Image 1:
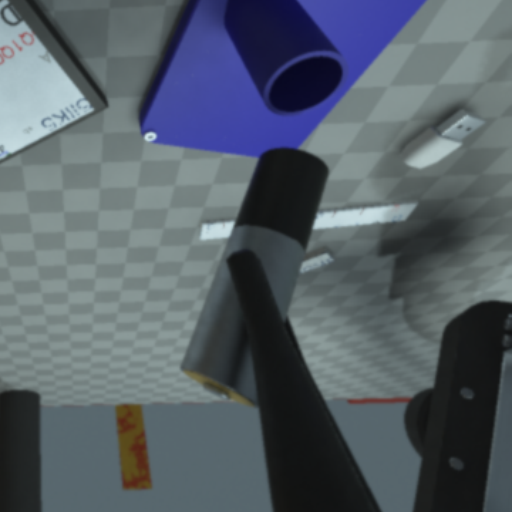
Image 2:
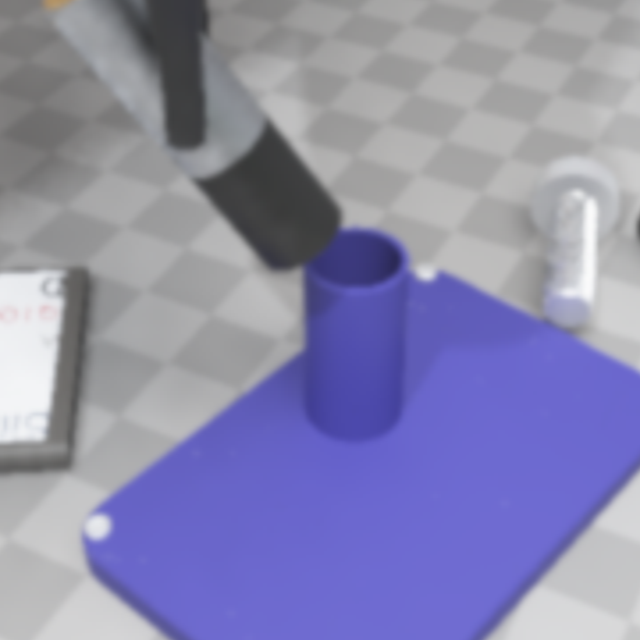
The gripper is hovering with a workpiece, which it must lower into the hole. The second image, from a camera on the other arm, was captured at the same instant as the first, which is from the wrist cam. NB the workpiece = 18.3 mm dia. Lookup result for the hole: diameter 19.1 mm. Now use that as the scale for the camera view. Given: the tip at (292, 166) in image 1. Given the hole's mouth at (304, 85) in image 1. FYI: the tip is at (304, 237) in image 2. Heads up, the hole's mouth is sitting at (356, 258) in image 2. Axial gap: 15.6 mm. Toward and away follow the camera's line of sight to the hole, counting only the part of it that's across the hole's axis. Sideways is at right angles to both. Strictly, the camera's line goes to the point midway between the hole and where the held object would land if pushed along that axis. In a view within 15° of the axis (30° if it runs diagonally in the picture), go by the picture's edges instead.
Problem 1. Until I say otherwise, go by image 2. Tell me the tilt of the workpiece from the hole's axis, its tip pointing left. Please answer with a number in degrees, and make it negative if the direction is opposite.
-33
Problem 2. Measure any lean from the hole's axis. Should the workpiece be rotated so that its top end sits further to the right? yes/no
yes
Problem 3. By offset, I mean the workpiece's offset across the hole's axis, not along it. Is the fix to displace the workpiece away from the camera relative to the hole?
Yes
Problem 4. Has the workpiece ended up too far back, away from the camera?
No
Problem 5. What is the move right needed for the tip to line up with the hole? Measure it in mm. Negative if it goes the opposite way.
10.3
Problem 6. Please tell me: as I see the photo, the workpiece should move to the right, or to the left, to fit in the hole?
To the right
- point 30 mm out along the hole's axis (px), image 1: (355, 162)
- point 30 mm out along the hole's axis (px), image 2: (358, 135)
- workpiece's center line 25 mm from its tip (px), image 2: (226, 144)
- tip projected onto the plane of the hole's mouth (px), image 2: (304, 300)
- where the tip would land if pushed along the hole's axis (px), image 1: (273, 129)
